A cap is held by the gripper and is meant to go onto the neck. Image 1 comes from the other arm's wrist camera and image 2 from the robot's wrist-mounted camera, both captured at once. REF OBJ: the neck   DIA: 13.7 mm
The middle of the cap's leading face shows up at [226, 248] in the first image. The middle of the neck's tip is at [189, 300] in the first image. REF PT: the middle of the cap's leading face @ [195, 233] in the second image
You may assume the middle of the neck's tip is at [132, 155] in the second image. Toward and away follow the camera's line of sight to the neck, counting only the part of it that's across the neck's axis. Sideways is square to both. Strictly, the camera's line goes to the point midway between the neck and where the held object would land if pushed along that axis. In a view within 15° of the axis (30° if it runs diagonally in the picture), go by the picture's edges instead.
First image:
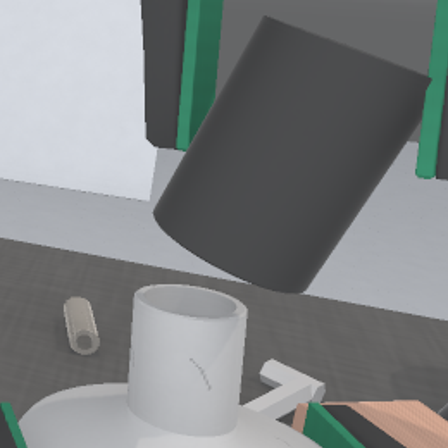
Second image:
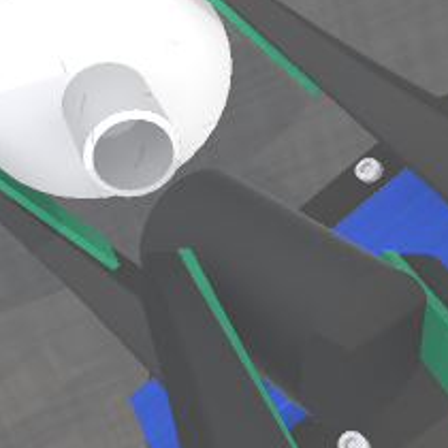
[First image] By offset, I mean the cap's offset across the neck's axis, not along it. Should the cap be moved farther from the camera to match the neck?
Yes

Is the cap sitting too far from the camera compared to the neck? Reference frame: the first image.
No

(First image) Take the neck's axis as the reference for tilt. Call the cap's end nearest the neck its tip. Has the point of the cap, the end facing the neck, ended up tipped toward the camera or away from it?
Away from it

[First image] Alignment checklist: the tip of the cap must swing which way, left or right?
right

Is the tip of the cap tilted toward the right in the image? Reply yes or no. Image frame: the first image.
no
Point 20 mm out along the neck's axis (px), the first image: [201, 152]
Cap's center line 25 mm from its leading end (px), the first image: [343, 57]
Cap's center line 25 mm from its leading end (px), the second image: [357, 343]
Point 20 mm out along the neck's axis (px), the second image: [177, 242]
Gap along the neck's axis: 10 mm
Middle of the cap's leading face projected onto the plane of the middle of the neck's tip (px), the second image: [173, 192]
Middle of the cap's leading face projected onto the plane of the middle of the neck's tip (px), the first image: [219, 324]
